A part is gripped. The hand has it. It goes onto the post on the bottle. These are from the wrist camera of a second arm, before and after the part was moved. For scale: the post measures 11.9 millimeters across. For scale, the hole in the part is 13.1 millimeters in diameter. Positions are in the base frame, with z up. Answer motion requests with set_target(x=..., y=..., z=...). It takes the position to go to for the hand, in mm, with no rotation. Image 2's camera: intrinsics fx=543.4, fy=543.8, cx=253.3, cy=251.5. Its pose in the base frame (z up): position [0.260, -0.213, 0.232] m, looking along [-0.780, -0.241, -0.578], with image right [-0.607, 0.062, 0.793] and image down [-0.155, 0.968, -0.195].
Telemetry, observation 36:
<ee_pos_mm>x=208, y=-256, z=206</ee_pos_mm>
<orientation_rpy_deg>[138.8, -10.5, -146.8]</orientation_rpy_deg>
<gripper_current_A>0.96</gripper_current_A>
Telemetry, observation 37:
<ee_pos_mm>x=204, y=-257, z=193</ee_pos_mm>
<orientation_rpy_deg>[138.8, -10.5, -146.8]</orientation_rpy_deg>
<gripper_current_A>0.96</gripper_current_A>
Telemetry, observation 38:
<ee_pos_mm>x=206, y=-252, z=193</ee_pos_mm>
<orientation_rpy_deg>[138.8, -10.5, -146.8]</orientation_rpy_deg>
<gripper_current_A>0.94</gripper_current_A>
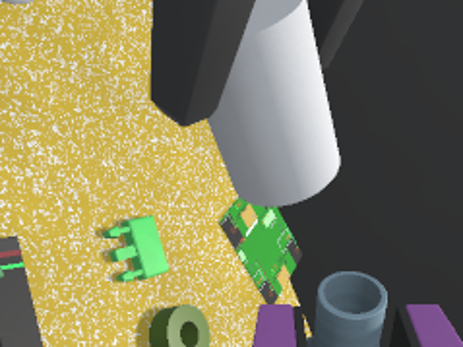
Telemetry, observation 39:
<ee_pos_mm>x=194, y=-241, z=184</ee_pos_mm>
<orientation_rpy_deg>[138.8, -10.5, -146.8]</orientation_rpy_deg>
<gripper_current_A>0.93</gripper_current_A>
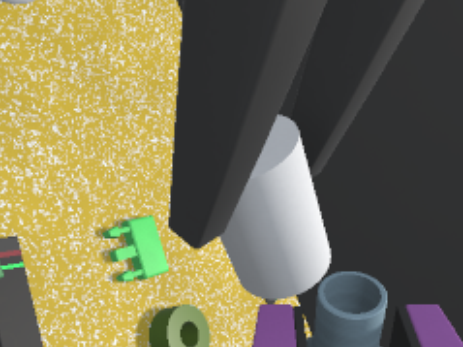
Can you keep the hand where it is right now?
set_target(x=194, y=-241, z=184)
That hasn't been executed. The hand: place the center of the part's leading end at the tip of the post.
set_target(x=188, y=-235, z=194)
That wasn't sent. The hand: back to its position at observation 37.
set_target(x=204, y=-257, z=193)
